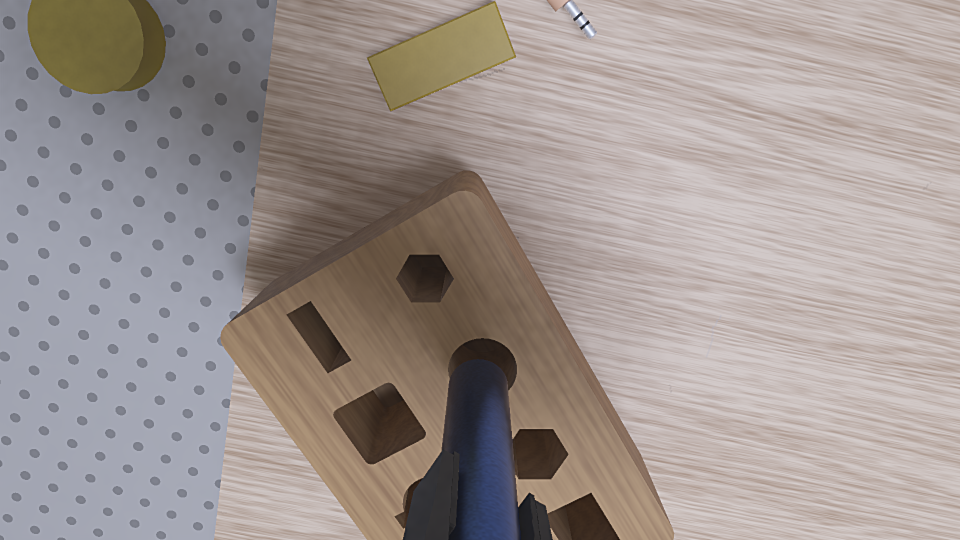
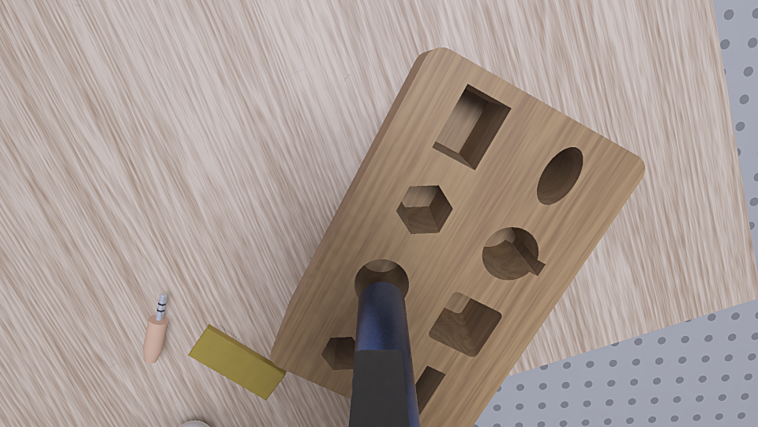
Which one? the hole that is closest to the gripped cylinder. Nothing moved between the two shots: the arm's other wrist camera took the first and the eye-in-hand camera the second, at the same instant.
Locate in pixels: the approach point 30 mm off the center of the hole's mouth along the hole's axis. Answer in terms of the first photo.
(482, 419)
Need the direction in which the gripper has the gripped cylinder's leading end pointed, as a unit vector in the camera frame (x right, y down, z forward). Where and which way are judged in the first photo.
[0.00, -0.28, 0.96]
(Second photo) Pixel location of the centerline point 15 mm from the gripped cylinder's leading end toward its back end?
(382, 323)
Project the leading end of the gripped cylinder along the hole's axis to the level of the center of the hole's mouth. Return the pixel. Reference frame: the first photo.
(478, 367)
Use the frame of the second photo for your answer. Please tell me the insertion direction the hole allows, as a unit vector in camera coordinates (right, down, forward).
[-0.01, -0.28, 0.96]
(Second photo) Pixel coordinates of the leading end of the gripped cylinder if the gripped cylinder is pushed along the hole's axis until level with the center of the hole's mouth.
(381, 288)
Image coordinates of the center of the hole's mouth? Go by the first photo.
(482, 370)
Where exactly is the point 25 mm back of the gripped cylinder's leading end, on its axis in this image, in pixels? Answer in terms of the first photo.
(477, 431)
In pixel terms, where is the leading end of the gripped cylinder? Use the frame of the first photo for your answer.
(478, 386)
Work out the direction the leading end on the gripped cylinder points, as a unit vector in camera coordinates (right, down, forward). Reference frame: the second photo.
[-0.01, -0.28, 0.96]
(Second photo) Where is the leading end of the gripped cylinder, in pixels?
(381, 303)
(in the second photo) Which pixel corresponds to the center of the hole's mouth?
(381, 284)
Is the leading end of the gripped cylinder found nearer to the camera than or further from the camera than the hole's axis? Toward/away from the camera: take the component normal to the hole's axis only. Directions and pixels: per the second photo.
Further
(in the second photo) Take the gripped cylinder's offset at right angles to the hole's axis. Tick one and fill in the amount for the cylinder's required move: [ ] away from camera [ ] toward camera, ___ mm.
Toward camera, 1.6 mm
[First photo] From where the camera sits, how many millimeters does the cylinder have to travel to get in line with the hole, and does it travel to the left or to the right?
1.3 mm, to the right
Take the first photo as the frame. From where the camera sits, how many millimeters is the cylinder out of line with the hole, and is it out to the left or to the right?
1.3 mm, to the left
